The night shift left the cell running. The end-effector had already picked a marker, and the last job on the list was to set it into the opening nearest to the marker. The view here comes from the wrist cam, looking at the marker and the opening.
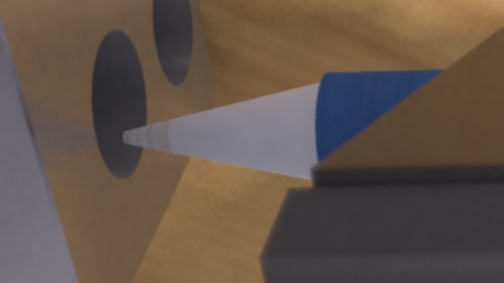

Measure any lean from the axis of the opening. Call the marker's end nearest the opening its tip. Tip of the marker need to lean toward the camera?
Yes

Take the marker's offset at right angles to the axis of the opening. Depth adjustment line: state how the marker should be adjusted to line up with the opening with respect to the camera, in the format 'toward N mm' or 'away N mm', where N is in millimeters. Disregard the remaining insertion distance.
away 4.3 mm

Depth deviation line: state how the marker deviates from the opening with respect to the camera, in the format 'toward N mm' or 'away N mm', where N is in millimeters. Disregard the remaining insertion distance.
toward 4.3 mm

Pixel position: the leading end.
(125, 137)

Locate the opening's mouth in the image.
(121, 104)

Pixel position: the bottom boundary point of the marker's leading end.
(125, 143)

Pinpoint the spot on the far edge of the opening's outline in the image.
(146, 104)

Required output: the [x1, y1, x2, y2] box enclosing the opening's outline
[91, 29, 146, 178]

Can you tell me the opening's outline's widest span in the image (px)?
149

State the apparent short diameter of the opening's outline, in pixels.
55

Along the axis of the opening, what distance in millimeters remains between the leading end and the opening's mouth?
2.0 mm

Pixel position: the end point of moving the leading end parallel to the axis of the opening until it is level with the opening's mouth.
(110, 137)

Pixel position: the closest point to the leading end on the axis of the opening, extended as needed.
(135, 104)

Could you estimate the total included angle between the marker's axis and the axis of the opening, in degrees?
5
